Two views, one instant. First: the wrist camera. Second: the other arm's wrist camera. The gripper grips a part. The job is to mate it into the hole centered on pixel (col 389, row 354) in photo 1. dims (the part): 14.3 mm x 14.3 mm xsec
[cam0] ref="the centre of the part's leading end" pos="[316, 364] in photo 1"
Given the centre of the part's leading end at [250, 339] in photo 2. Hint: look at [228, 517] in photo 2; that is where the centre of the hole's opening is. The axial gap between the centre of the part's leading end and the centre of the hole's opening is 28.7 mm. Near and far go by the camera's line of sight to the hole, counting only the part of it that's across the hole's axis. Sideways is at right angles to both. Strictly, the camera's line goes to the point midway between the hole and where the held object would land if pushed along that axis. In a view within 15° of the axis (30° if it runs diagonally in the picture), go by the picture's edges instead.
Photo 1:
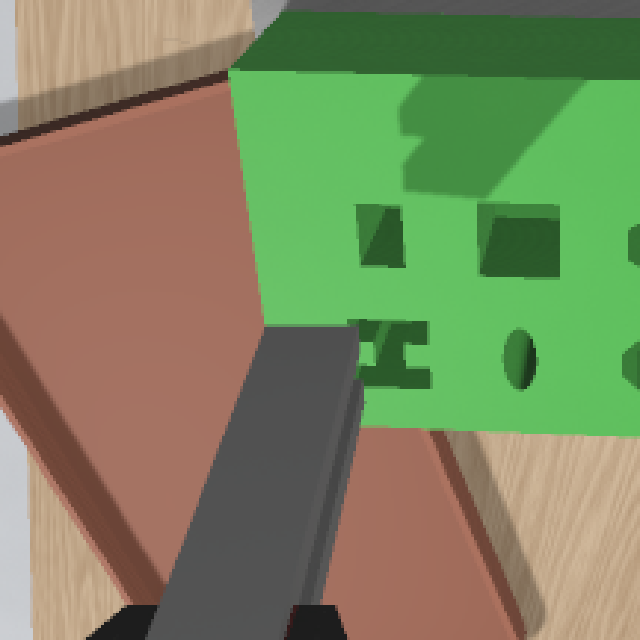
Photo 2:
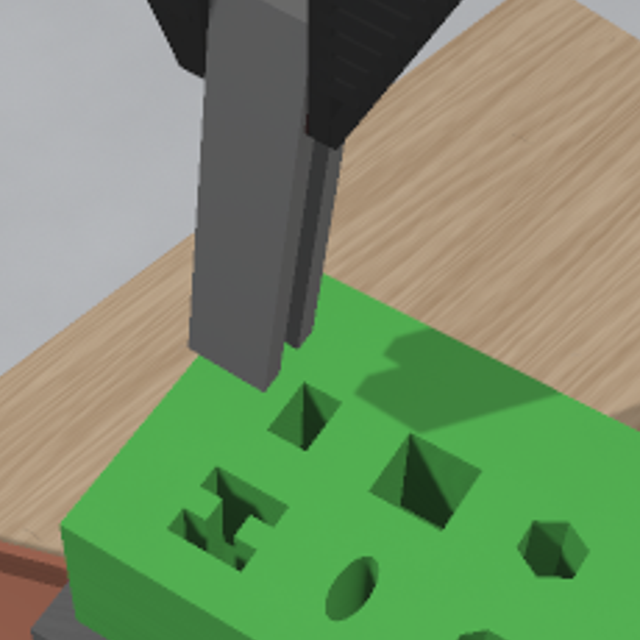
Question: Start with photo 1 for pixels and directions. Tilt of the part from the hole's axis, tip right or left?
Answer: Left
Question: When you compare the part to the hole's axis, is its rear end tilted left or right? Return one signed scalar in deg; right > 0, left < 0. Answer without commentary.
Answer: 4
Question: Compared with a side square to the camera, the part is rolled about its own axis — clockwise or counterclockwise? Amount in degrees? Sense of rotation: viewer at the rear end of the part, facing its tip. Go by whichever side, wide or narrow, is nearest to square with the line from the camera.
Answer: Counterclockwise, 19°
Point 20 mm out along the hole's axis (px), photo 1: [368, 415]
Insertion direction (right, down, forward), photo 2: [-0.01, 0.62, 0.78]
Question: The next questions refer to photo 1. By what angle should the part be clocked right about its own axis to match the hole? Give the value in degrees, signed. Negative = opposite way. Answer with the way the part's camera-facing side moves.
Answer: 0
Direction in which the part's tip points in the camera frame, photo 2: [-0.08, 0.58, 0.81]
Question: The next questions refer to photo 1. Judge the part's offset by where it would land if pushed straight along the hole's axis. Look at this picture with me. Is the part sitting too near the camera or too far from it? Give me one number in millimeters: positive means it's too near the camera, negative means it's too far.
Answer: +11.8 mm
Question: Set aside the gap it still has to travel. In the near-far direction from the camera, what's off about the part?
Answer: It's too near the camera.
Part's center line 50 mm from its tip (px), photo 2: [274, 133]
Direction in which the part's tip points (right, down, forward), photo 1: [0.00, -0.55, 0.84]
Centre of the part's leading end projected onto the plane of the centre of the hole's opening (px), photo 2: [251, 438]
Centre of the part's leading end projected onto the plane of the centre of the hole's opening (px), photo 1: [354, 280]
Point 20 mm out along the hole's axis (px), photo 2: [226, 452]
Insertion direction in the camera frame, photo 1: [0.08, -0.55, 0.83]
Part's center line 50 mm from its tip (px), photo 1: [253, 576]
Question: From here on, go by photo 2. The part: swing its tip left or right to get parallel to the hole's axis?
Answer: Right
